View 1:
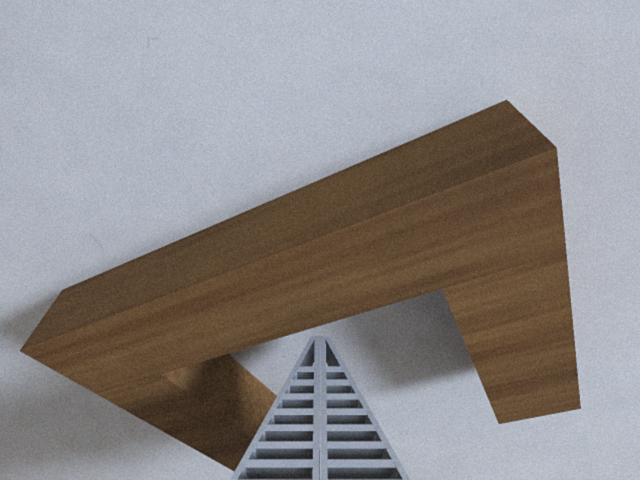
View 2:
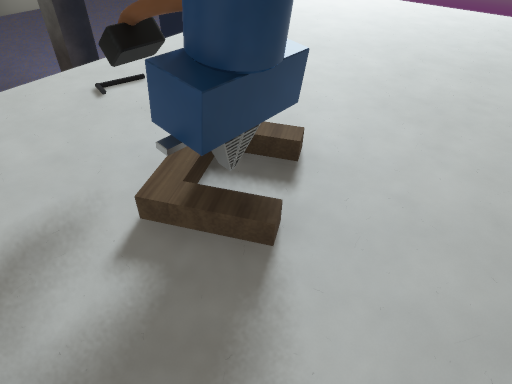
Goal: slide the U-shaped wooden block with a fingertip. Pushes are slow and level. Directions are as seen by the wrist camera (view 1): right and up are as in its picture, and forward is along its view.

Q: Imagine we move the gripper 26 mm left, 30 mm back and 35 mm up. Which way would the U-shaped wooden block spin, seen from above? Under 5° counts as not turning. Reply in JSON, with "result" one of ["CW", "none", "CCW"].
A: {"result": "none"}

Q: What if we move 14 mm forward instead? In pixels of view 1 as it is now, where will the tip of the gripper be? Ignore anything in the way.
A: [320, 335]

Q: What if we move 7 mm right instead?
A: [341, 347]
